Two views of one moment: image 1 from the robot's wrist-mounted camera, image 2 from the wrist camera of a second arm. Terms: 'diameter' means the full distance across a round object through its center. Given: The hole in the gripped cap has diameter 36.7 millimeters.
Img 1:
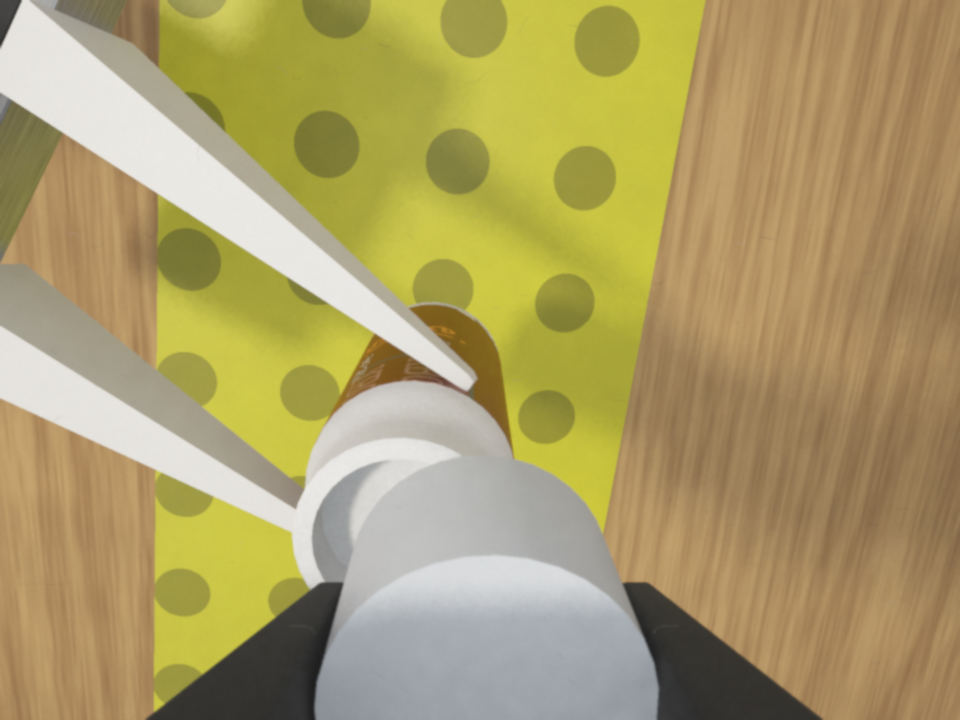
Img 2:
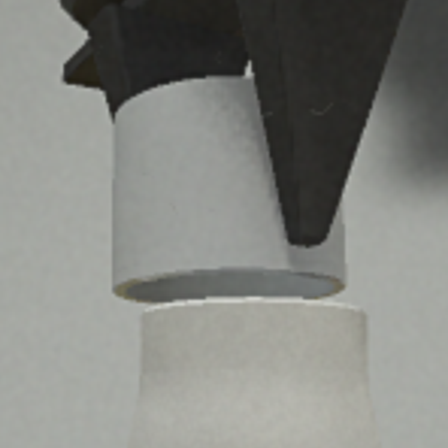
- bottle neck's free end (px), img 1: (401, 542)
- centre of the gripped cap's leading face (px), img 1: (480, 575)
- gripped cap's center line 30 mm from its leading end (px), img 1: (487, 701)
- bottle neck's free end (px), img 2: (254, 312)
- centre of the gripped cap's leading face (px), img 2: (229, 291)
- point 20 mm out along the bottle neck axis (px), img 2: (254, 191)
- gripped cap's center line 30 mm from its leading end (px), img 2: (226, 131)
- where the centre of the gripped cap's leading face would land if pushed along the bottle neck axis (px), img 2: (229, 321)
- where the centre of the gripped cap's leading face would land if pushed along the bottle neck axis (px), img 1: (480, 559)
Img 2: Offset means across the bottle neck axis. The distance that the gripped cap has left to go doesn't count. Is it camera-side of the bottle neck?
No.
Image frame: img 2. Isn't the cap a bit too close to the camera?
No
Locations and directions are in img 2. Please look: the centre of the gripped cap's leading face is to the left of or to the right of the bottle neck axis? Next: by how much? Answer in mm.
left, 4 mm
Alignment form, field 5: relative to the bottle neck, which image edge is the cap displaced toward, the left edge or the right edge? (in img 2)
Left edge
